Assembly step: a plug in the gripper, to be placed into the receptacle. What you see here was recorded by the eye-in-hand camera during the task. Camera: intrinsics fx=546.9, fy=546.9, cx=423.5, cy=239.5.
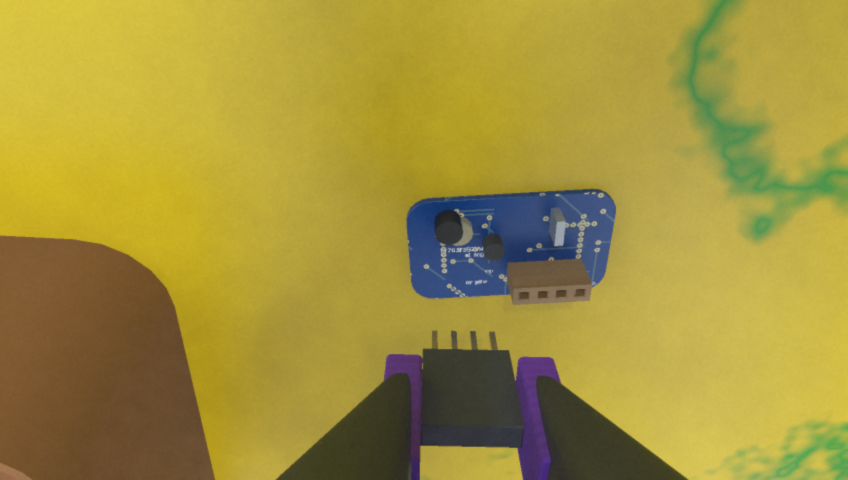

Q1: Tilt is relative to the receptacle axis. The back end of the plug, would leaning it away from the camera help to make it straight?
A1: Yes
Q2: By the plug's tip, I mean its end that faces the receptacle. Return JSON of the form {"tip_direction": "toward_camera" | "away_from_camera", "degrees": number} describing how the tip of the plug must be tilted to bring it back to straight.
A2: {"tip_direction": "toward_camera", "degrees": 9}
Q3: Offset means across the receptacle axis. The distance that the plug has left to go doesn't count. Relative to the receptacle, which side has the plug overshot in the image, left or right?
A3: Left
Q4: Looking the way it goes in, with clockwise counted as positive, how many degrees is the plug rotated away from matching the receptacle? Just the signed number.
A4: +4
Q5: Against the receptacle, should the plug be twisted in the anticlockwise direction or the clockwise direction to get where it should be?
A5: anticlockwise
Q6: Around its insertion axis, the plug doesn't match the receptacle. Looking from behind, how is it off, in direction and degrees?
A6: Clockwise by 4°
